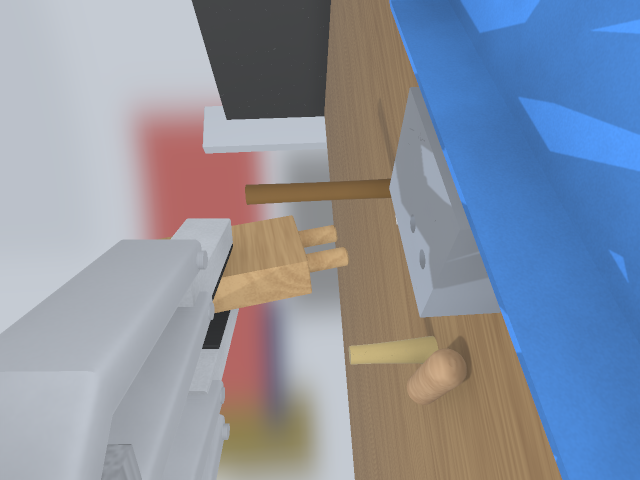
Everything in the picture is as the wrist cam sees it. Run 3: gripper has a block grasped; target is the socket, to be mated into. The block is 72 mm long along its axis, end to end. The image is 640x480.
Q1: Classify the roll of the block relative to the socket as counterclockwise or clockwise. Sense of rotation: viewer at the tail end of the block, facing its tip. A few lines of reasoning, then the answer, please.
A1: Across its tip, its midline runs from (340,236) to (341,251)
Matched to the socket, that would run from (341,238) to (340,248)
So it's rolled about 22° counterclockwise
=> counterclockwise
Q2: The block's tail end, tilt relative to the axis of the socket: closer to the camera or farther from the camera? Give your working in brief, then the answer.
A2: If it were straight, the block would be seen about 84° from end-on
It's seen about 80° from end-on
Its tail end leans 84 - 80 = 4° closer to the camera, so its tip points farther from the camera
=> closer
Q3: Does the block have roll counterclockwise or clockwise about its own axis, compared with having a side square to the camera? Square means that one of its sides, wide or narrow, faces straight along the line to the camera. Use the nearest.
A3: clockwise
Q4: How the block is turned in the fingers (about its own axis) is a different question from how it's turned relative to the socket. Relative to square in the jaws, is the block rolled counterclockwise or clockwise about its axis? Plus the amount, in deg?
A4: clockwise, 4 deg
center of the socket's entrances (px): (417,240)
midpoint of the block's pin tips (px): (341,243)
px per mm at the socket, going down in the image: 2.5
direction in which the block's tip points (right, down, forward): [0.97, -0.18, 0.13]
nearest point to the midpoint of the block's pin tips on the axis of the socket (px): (340,244)
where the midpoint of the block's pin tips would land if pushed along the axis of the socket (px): (417,240)
